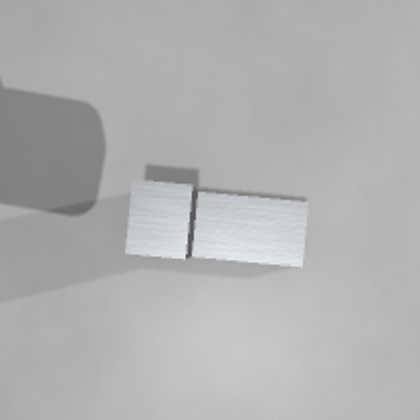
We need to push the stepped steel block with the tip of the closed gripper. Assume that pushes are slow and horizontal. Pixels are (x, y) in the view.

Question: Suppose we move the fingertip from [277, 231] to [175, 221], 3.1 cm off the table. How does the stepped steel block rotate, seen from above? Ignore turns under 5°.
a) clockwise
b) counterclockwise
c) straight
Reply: c
